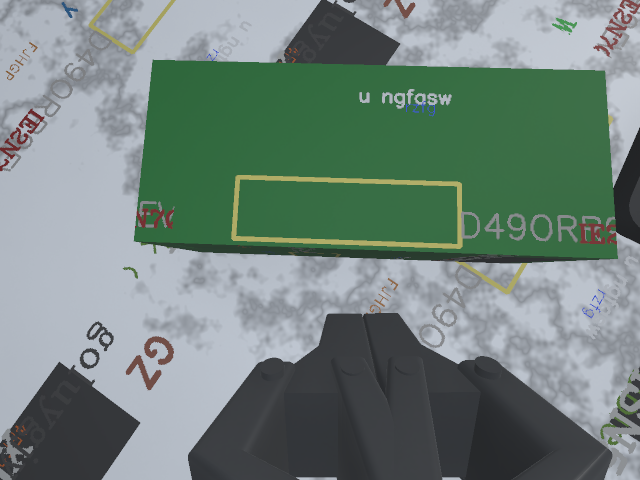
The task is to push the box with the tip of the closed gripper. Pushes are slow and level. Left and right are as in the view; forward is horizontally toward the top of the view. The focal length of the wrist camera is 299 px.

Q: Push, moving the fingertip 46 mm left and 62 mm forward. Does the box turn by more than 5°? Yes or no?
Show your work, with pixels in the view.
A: The push goes from [361, 347] to [204, 133].
In the view, it goes mostly up.
The center of mass is at [363, 179]. Projected to the push's height, it's at [370, 163].
The push's line passes left of the center of mass.
Pushing up, left of the center of mass, turns it clockwise.
Answer: Yes
